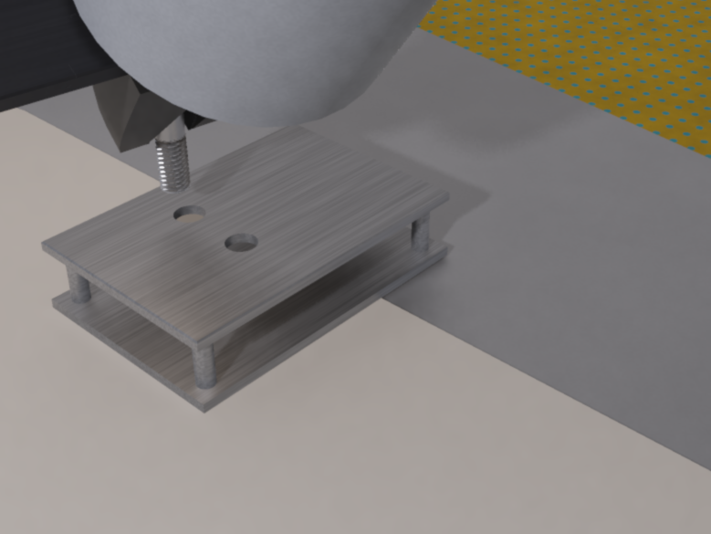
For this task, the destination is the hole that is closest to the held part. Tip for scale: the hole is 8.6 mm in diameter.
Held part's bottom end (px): [175, 186]
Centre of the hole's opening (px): [189, 213]
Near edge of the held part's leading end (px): [176, 193]
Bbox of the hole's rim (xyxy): [173, 205, 205, 222]
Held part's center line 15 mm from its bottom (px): [170, 134]
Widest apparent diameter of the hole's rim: 33 px
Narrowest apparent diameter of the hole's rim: 17 px
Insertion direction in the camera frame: [0.00, 0.86, 0.51]
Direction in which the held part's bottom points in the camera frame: [0.00, 0.86, 0.51]
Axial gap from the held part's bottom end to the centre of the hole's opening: 9.3 mm
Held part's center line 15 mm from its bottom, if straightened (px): [170, 134]
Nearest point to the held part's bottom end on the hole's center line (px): [186, 183]
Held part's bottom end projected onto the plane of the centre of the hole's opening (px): [178, 216]
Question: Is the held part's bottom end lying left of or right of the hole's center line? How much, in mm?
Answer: Left, 2.8 mm
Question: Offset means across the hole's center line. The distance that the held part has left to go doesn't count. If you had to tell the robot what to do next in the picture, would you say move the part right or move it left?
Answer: I'd say move it right.
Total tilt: 0°
